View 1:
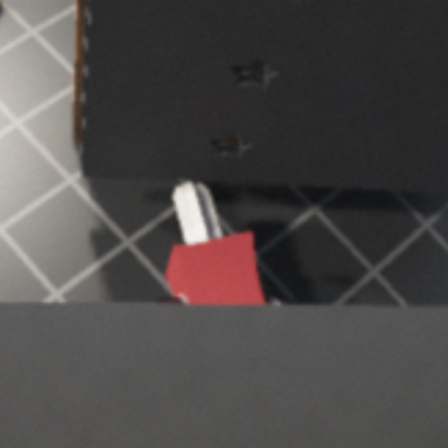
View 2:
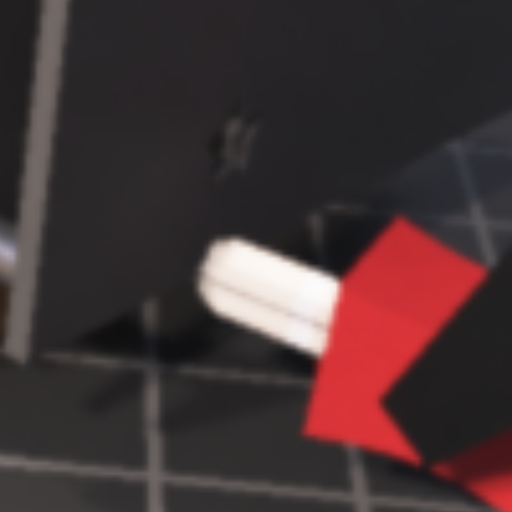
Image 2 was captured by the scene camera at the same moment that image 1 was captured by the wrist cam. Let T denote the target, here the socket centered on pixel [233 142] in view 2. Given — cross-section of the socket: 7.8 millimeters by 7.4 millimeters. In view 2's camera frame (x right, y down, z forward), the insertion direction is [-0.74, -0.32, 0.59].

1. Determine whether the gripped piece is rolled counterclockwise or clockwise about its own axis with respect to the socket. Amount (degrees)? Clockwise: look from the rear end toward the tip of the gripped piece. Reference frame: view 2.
2° counterclockwise

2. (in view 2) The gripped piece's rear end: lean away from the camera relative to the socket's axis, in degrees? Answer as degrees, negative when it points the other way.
13

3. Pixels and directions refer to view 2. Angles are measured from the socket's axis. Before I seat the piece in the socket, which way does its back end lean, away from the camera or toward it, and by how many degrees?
Away from the camera, by 13 degrees.

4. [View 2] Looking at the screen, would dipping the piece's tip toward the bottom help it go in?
No

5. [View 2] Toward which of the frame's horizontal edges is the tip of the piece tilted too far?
Toward the bottom edge

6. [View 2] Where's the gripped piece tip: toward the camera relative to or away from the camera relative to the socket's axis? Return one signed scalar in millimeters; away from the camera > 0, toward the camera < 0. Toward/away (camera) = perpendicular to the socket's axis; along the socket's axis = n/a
-1.3

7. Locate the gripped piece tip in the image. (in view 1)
(188, 187)

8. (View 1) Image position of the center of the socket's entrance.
(230, 146)

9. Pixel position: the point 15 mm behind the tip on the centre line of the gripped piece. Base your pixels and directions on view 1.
(208, 260)

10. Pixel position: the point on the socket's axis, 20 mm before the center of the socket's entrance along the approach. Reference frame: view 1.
(238, 245)

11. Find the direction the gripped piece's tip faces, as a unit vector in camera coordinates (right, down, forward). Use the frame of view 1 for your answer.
[-0.20, -0.94, 0.27]

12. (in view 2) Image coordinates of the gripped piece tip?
(209, 265)

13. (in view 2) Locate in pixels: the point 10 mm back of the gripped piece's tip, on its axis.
(311, 307)

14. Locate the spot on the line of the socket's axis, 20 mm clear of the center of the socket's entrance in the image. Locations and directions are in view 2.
(417, 226)

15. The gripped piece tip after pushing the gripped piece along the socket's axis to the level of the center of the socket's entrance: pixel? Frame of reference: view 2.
(175, 248)

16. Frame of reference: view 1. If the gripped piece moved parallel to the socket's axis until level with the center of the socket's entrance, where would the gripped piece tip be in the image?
(187, 169)
